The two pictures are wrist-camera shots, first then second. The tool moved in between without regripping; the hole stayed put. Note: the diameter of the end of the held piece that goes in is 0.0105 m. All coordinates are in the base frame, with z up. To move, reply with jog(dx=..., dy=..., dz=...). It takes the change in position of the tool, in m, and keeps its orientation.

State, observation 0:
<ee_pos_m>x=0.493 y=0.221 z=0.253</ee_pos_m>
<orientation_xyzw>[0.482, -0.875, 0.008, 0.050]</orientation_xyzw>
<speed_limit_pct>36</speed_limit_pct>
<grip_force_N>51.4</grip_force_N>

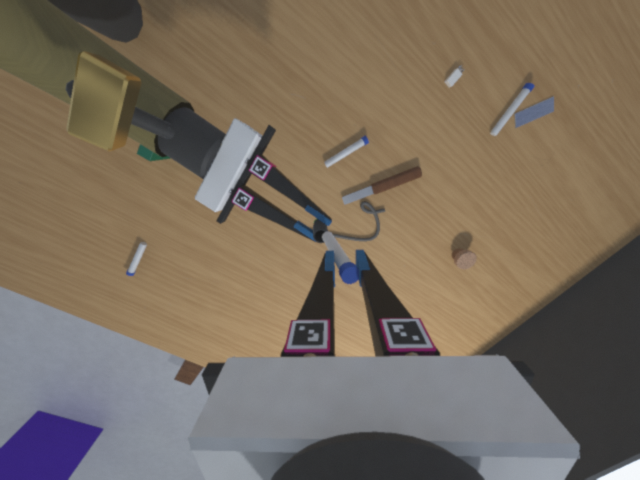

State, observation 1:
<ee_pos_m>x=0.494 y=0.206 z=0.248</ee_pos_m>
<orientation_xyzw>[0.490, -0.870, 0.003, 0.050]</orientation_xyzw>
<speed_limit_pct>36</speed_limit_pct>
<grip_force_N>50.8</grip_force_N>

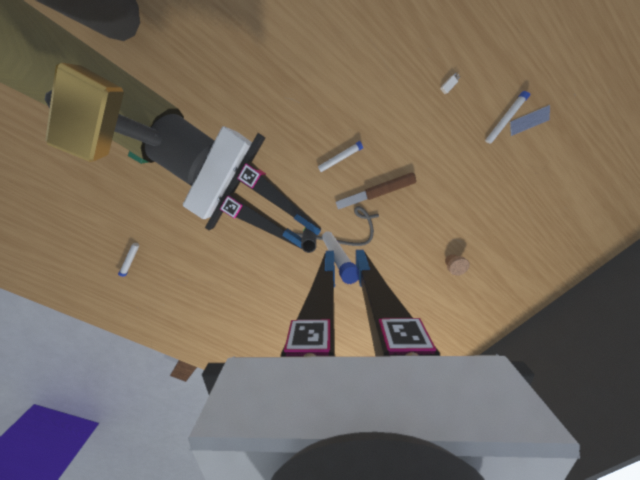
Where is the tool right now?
x=0.494 y=0.206 z=0.248
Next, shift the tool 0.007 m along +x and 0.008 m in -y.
jog(dx=0.007, dy=-0.008, dz=0.000)
